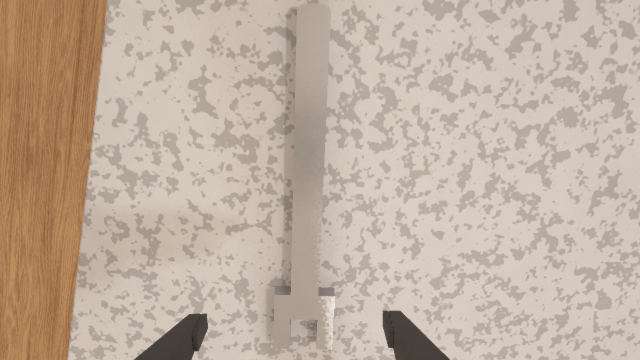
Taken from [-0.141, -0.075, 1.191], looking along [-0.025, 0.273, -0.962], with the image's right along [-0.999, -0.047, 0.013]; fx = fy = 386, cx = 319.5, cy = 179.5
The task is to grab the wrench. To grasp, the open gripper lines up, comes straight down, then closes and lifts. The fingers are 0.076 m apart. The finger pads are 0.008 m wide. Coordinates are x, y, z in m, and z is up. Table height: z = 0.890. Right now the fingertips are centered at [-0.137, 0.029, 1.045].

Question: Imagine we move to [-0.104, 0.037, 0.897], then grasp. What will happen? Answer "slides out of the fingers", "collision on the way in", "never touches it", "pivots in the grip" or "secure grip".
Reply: collision on the way in

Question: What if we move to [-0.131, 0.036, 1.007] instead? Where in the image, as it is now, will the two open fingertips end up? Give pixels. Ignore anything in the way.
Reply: [215, 287] and [357, 284]

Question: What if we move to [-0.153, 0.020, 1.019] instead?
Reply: [253, 272] and [406, 269]

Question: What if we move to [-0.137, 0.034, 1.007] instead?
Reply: [227, 283] and [369, 281]

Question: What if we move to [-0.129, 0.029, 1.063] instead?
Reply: [176, 346] and [370, 343]

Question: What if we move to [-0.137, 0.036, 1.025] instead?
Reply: [219, 306] and [374, 303]

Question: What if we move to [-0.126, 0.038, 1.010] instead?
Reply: [204, 291] and [348, 289]

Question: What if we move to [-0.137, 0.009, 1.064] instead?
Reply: [192, 305] and [395, 302]
